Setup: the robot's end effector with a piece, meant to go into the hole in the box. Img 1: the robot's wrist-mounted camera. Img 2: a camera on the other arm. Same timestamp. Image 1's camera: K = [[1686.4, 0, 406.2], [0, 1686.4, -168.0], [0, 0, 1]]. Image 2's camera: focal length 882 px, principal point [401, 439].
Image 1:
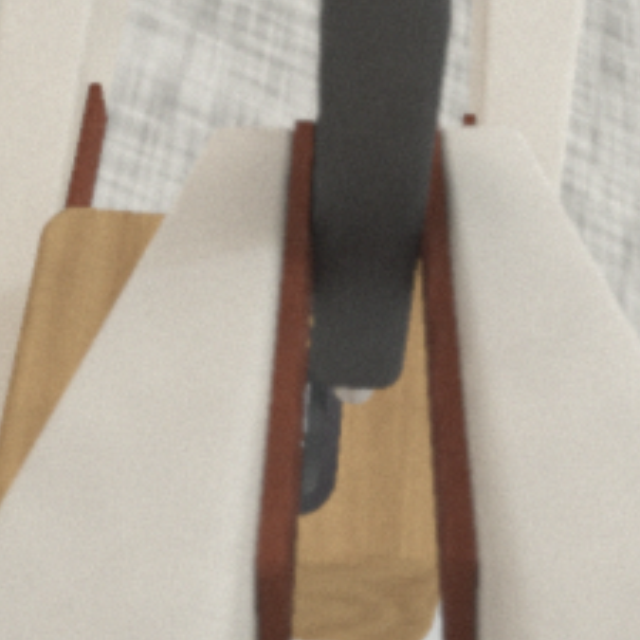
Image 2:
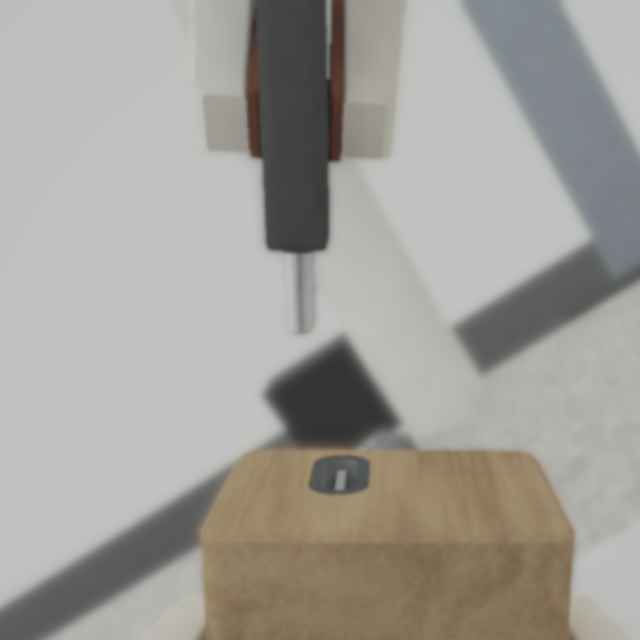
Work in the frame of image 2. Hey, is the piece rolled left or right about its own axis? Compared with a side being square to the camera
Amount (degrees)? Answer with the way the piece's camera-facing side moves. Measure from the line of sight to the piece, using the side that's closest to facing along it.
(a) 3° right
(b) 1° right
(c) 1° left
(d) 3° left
d

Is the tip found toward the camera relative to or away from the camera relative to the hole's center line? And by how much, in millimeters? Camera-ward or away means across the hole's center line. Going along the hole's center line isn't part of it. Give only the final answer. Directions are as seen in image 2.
toward, 0.6 mm

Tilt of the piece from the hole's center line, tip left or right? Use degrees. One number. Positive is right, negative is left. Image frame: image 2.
0

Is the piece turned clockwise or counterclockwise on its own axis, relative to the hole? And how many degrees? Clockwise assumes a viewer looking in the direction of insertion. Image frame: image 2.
counterclockwise, 3°

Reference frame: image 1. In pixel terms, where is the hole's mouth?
[299, 428]

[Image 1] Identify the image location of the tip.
[355, 337]

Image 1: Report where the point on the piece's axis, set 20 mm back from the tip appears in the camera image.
[367, 181]

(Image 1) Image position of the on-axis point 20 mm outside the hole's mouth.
[301, 305]

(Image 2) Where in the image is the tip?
[301, 326]

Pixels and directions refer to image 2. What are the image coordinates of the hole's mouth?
[340, 473]

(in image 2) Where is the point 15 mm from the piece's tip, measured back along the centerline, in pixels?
[297, 148]

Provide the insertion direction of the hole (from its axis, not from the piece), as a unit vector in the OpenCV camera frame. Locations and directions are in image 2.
[-0.01, 0.96, 0.29]

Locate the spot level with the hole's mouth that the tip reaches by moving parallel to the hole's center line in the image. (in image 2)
[305, 476]

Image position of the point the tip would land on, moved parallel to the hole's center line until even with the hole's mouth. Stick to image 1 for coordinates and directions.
[348, 420]

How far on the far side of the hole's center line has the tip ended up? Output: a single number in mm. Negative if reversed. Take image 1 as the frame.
0.7

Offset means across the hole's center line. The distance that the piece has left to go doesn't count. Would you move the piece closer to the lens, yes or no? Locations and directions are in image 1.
Yes
